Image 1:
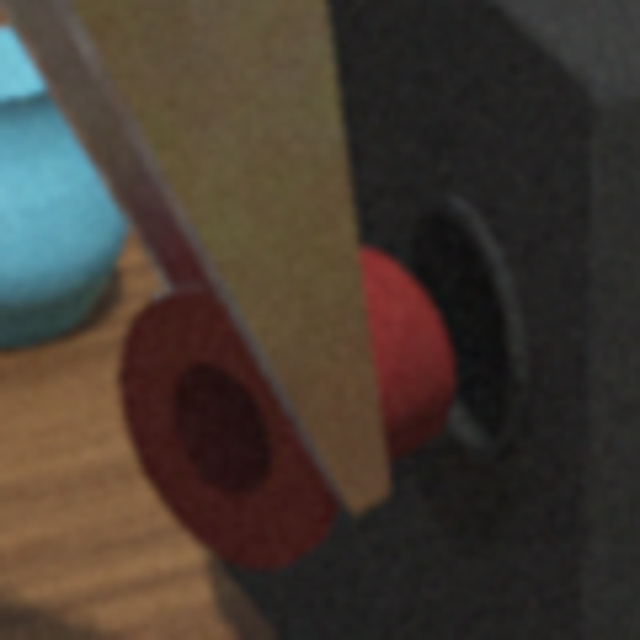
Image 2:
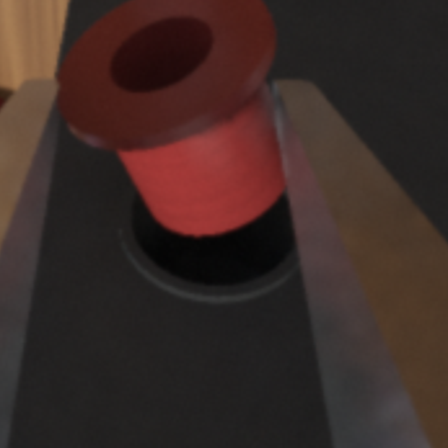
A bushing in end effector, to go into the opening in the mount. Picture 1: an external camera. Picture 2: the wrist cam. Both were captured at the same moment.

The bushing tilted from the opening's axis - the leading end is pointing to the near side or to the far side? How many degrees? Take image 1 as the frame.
Far side, 18°

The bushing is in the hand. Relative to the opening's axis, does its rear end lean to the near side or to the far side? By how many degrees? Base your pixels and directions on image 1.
Near side, 18°

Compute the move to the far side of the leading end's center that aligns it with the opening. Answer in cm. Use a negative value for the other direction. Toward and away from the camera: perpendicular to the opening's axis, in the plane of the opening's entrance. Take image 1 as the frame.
-0.01

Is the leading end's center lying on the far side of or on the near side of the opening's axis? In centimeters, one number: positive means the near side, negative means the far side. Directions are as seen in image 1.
-0.01

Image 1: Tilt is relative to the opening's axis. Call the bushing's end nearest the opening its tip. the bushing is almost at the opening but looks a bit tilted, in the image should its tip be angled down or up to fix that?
its tip should be angled down.

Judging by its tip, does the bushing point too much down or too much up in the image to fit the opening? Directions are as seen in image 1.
up

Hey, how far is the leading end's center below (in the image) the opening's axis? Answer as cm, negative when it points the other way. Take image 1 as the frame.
-0.01

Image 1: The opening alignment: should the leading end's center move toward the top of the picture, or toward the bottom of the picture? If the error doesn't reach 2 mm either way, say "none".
none
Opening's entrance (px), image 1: (458,328)
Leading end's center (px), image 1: (376,346)
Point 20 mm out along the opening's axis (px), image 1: (271,372)
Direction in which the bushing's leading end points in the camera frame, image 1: [0.66, -0.25, 0.71]
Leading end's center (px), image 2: (218,170)
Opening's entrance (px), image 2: (214,215)
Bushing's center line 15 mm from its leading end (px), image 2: (179,90)
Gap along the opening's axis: 0.87 cm
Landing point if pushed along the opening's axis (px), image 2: (216,215)
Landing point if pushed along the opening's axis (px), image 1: (457,327)
